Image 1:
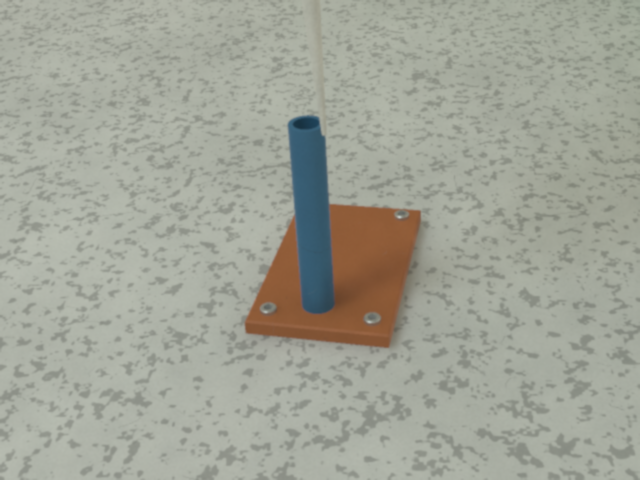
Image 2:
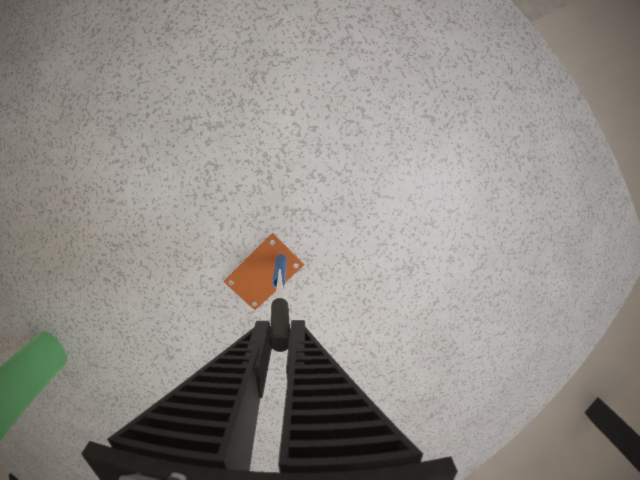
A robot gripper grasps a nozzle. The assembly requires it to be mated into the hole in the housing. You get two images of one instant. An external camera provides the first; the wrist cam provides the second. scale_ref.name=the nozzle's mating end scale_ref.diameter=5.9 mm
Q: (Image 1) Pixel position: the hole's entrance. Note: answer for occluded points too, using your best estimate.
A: (306, 123)
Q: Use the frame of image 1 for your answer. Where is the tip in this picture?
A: (324, 134)
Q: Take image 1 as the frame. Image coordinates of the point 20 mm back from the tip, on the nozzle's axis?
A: (316, 56)
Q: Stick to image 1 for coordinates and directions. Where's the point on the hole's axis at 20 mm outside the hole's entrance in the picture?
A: (301, 47)
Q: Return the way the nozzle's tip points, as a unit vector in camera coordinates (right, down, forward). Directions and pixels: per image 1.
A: [0.09, 0.83, 0.55]
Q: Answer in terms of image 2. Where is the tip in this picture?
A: (279, 269)
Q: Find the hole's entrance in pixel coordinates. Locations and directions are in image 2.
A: (278, 282)
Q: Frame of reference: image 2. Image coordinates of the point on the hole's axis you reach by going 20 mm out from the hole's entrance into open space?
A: (277, 293)
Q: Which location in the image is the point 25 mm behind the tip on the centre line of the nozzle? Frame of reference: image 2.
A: (279, 283)
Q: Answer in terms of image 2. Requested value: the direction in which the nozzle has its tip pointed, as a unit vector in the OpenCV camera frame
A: [-0.11, -0.28, 0.95]
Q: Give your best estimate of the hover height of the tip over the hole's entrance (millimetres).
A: 1.3 mm
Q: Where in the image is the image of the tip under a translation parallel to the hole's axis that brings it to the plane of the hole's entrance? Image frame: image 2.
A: (279, 269)
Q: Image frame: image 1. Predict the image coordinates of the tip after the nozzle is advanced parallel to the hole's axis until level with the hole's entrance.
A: (324, 139)
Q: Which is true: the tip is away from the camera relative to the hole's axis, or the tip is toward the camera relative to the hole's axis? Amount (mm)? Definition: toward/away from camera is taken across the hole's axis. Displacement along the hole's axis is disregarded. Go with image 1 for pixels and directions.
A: Toward, 9.0 mm
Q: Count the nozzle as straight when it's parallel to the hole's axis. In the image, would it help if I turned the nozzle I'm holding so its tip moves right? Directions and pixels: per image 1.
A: No
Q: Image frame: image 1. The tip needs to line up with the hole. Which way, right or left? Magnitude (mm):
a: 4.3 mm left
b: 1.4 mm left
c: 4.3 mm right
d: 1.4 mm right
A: a
